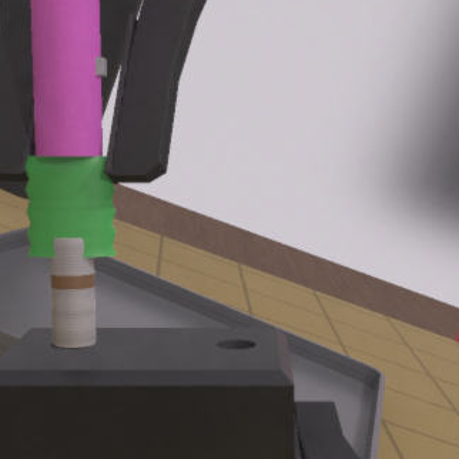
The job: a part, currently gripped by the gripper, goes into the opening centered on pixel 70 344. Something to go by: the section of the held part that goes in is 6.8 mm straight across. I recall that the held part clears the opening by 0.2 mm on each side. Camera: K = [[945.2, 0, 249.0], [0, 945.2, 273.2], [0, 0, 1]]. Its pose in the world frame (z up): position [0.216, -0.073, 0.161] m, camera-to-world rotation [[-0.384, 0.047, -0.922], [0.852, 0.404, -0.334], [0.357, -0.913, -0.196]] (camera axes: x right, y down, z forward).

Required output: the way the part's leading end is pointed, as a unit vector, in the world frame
[-0.07, 0.36, -0.93]

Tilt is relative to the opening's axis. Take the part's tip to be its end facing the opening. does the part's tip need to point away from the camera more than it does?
yes

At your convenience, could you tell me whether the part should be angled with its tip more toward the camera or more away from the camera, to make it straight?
Away

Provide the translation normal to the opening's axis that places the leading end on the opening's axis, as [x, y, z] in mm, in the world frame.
[-13.2, -9.4, -2.0]

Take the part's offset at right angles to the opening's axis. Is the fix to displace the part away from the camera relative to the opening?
Yes

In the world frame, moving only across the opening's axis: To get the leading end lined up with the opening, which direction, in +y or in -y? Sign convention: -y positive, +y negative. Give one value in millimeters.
9

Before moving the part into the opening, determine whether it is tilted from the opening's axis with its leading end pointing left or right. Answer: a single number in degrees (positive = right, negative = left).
0

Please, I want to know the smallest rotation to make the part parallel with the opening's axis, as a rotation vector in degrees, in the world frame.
[-1, 2, 1]
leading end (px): (74, 343)
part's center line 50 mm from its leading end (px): (65, 22)
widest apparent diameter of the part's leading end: 43 px
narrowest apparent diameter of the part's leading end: 8 px
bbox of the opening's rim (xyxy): [50, 339, 91, 349]
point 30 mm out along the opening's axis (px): (65, 174)
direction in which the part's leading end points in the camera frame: [0.00, 0.99, 0.13]
